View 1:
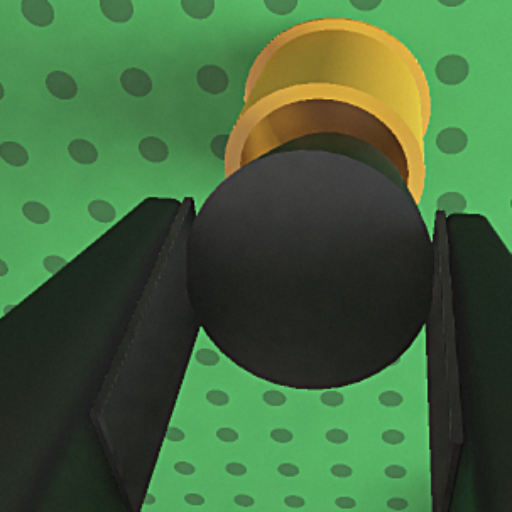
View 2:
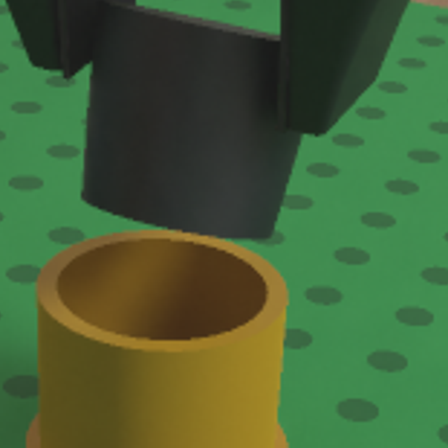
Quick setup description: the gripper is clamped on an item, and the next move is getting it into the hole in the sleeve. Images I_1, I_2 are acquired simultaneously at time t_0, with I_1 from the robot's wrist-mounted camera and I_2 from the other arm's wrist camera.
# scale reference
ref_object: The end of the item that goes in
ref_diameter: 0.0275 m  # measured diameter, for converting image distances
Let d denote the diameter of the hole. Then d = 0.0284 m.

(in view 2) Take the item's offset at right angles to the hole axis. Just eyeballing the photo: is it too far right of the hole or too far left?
It's too far right.
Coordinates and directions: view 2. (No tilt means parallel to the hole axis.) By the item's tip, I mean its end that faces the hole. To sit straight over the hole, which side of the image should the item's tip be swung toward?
Right
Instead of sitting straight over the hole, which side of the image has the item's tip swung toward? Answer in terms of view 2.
Left
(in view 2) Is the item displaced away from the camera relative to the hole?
No
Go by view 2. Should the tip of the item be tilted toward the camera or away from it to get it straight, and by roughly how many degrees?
Away from the camera, 17°
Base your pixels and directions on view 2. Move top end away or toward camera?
toward
